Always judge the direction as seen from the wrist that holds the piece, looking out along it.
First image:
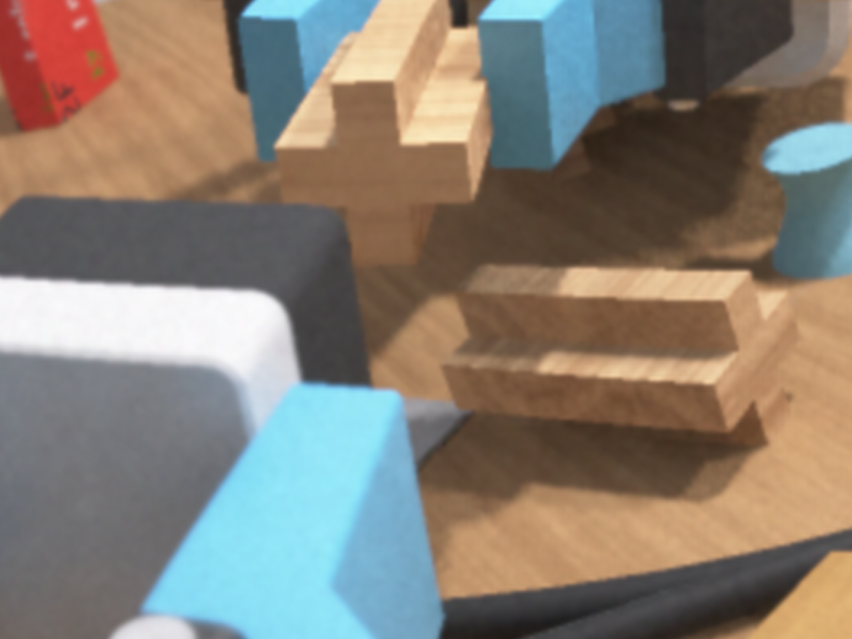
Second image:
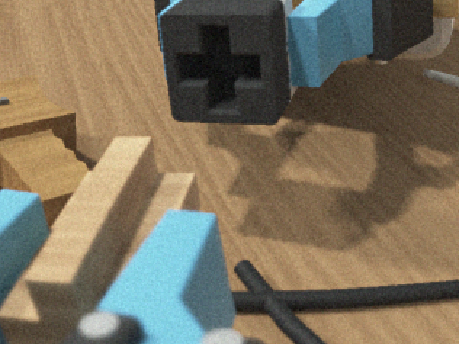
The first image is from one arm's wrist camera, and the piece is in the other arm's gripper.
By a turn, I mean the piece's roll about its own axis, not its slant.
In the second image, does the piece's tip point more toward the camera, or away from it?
away

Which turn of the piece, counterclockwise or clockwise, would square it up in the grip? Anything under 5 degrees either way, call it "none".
none

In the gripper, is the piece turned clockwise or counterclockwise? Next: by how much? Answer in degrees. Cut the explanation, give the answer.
0 degrees
